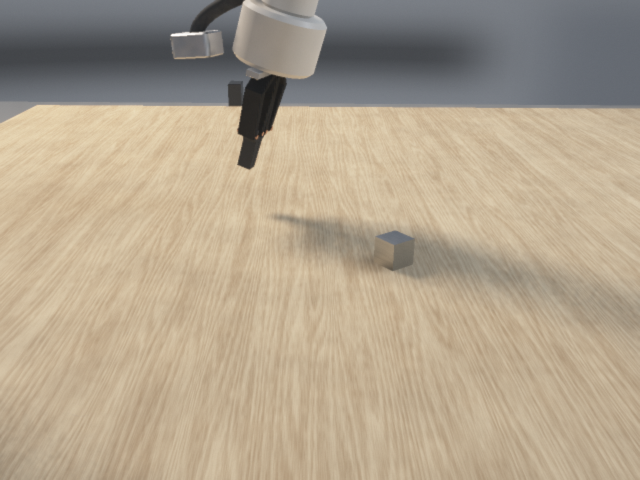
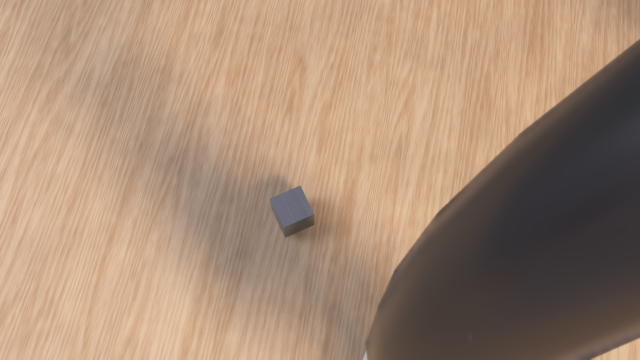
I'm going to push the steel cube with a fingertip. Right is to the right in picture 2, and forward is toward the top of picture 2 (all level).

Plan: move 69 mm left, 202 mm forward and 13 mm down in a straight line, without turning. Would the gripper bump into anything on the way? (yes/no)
no
